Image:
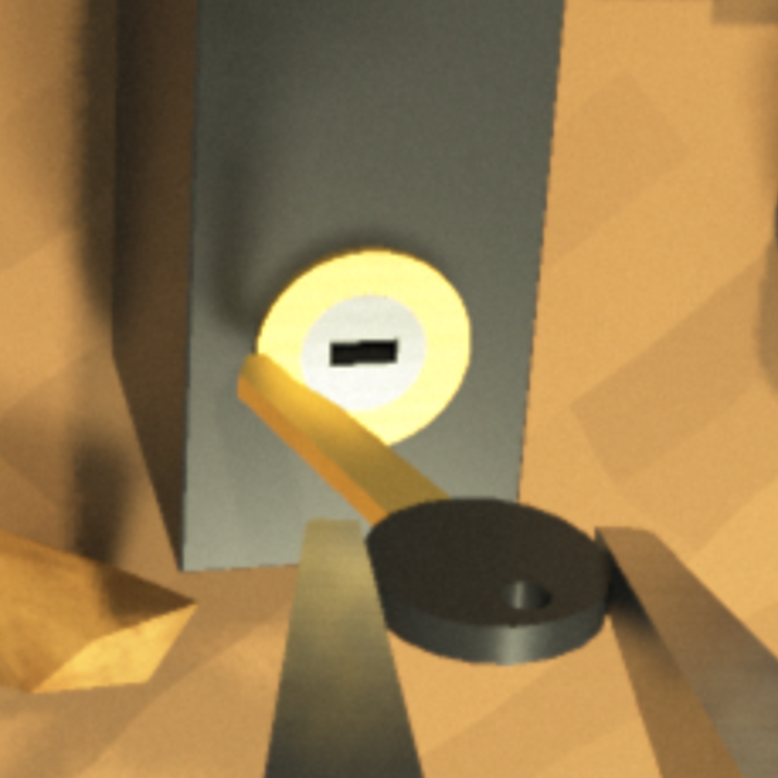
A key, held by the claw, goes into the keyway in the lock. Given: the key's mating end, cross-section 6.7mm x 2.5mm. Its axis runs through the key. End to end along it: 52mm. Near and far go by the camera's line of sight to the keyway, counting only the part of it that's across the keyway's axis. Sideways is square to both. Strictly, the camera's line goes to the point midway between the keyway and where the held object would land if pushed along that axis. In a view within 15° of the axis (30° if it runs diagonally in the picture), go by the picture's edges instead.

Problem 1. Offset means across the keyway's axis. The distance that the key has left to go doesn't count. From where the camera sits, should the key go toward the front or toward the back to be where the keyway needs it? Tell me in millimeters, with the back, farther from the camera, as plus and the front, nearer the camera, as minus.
+5.0 mm

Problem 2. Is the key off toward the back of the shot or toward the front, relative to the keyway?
Toward the front

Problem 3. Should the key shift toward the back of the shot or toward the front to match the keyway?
Toward the back

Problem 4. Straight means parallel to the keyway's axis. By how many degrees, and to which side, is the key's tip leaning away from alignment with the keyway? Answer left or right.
14 degrees, left

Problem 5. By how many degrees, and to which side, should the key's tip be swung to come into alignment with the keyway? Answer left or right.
14 degrees, right

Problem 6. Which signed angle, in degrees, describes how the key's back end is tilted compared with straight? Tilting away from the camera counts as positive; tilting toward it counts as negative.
+7°

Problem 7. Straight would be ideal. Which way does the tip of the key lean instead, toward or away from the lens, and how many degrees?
Toward the lens, 7°

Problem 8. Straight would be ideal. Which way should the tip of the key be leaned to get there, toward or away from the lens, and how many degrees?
Away from the lens, 7°

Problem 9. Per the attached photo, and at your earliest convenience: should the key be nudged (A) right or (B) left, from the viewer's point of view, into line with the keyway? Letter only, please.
A
